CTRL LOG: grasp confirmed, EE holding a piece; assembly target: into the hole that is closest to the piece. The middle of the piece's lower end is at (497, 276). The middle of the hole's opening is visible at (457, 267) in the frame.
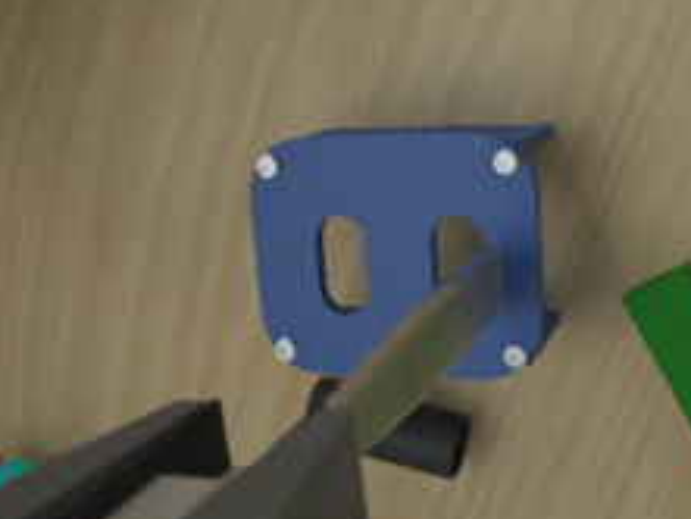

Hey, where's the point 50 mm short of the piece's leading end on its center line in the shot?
(414, 357)
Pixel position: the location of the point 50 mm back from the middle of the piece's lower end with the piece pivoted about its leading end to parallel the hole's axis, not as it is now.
(414, 357)
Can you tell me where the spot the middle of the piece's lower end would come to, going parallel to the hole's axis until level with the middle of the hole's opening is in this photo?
(498, 274)
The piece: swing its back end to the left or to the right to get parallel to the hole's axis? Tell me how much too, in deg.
0°
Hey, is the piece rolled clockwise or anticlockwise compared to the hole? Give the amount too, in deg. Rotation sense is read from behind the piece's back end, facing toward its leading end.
0°
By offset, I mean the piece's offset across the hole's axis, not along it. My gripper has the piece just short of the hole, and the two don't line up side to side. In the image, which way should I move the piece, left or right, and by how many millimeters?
Left, 8.4 mm
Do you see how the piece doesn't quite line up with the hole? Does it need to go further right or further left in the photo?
It needs to go further left.
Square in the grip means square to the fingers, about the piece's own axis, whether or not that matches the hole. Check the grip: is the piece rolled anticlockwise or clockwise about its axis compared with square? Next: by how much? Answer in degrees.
0°
